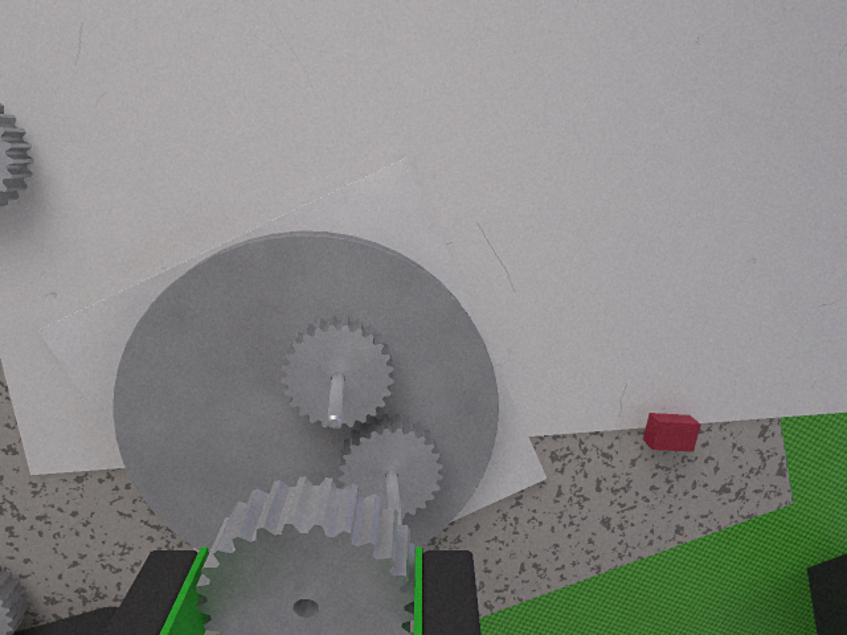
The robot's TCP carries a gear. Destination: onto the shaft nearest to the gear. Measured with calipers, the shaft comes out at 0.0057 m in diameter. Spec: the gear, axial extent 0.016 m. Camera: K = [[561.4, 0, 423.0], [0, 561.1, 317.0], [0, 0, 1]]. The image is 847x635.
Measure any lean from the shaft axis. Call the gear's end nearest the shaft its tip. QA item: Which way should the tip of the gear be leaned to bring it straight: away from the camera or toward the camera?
The tip should be leaned 7° away from the camera.
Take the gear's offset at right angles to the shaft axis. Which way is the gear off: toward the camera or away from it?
Away from the camera, 1 mm.
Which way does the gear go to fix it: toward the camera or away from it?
Toward the camera, 1 mm.
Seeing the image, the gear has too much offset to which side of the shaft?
The left
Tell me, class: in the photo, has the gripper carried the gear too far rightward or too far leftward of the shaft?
It has carried it too far leftward.
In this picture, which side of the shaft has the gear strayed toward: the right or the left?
It has strayed toward the left.
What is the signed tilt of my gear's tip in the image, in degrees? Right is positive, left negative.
5°
